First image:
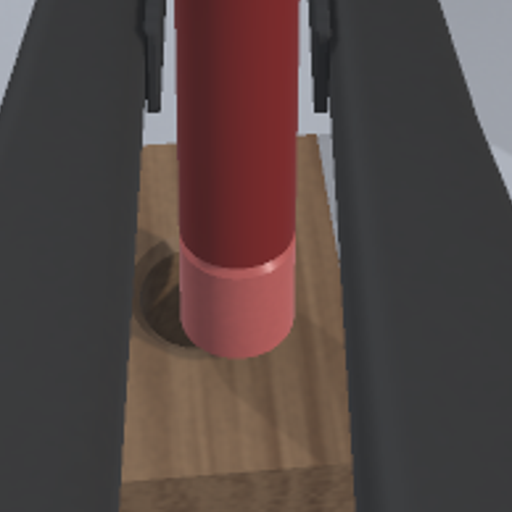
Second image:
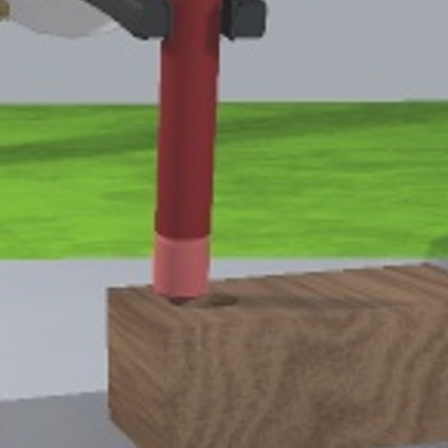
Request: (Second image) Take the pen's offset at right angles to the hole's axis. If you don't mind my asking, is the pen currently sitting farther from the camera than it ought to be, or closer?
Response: farther

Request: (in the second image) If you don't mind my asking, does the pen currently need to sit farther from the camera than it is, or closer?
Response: closer

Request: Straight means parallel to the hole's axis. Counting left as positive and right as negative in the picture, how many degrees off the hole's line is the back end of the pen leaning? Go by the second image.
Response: -3°

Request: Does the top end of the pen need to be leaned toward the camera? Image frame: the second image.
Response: No

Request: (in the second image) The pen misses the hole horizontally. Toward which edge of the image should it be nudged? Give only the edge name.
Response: right

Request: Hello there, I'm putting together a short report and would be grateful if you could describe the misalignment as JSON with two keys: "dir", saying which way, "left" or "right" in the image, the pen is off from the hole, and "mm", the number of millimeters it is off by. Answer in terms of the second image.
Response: {"dir": "left", "mm": 3.7}
